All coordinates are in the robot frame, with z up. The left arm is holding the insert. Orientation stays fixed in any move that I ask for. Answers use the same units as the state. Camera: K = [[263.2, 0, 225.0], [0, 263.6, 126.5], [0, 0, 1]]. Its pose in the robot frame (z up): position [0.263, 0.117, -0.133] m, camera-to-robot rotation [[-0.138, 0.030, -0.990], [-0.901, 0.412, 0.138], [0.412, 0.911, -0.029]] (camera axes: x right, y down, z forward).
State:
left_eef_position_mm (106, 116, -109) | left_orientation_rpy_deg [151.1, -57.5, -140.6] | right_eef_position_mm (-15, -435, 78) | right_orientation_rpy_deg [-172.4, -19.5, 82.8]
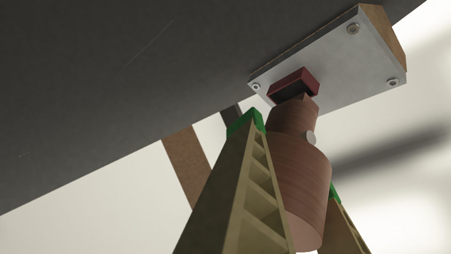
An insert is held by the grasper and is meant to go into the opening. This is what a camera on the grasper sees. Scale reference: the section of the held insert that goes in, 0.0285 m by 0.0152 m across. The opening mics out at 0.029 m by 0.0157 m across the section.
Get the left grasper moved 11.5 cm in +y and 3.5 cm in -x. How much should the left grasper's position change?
(-35, 115, 0)
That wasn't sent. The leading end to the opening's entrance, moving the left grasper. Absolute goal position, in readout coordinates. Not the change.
(100, 115, -118)
